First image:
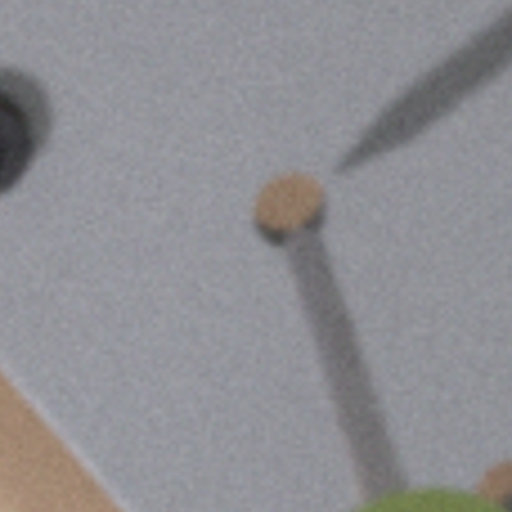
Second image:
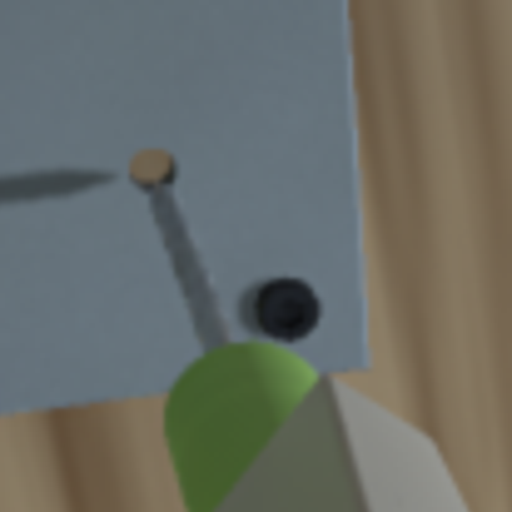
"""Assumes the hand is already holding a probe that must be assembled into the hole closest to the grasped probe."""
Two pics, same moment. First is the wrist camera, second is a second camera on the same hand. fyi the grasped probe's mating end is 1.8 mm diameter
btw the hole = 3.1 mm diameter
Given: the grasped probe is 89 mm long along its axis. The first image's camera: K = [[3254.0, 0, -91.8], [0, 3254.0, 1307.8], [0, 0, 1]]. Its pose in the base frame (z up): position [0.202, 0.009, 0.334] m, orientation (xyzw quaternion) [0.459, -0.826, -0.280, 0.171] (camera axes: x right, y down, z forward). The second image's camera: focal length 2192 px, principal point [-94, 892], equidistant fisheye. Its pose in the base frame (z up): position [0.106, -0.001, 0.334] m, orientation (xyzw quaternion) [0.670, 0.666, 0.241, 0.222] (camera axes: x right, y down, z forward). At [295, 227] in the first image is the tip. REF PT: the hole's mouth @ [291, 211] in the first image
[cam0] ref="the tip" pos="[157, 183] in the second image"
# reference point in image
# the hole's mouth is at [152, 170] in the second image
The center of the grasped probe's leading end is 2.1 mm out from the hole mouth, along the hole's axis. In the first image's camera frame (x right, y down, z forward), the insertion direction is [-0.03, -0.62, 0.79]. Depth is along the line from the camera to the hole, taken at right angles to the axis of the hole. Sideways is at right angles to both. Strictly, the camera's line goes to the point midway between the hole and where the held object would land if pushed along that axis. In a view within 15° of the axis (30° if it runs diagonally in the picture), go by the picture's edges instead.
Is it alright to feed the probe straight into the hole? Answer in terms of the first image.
Yes. It's lined up and straight, so push it straight in.

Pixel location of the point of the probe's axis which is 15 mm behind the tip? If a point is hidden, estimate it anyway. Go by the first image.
[343, 373]

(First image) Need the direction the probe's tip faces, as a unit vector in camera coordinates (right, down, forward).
[-0.02, -0.62, 0.78]

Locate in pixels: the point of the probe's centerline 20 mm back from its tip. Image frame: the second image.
[204, 306]

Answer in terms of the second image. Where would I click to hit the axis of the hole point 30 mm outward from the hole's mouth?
[225, 363]

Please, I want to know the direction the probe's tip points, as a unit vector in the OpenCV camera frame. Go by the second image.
[-0.03, -0.62, 0.79]

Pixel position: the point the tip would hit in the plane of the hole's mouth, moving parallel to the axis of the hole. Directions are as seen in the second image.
[152, 172]

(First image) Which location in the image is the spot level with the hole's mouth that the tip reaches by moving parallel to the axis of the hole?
[289, 209]
